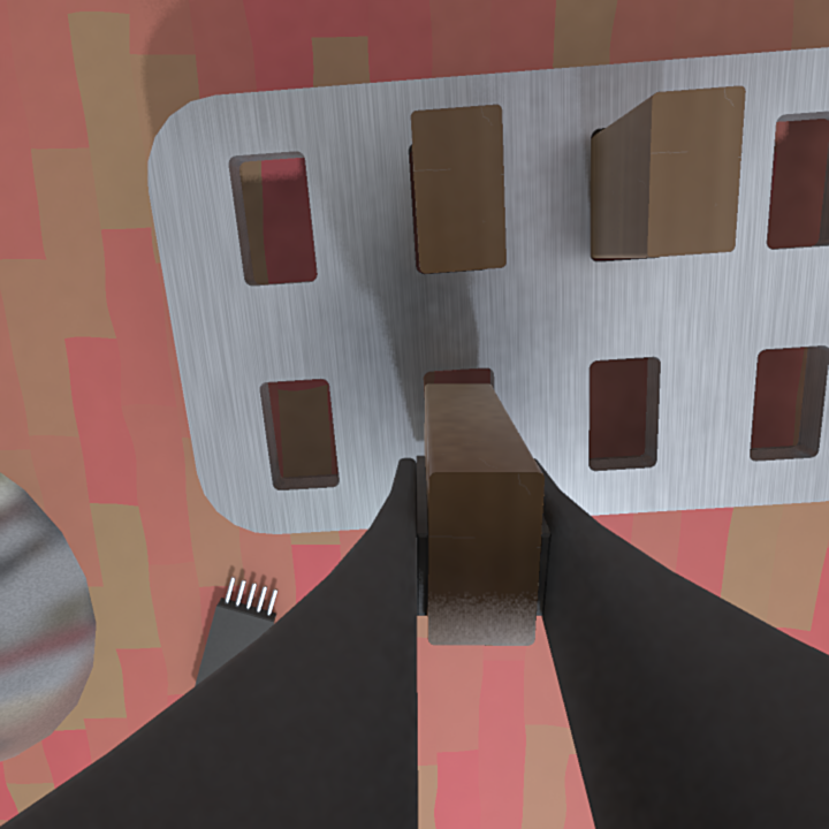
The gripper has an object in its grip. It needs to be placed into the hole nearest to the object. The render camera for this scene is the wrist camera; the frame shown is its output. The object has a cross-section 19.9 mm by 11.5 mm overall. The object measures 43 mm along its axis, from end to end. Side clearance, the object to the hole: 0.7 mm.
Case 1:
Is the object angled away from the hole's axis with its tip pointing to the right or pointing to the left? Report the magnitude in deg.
0 degrees
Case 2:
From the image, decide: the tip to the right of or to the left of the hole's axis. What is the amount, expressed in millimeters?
1 mm left
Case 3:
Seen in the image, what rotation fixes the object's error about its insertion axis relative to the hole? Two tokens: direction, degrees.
anticlockwise 4
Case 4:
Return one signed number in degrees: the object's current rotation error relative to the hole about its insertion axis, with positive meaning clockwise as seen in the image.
4
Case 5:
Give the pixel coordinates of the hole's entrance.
(461, 425)
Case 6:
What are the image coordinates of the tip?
(457, 439)
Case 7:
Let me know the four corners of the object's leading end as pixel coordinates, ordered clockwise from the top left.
(424, 383), (492, 383), (488, 493), (424, 492)
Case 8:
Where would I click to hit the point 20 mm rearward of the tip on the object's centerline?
(466, 481)
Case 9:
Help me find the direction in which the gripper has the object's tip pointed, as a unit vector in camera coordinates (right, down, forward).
[0.01, -0.25, 0.97]
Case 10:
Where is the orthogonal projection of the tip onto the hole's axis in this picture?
(464, 437)
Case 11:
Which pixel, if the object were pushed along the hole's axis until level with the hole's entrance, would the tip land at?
(455, 428)
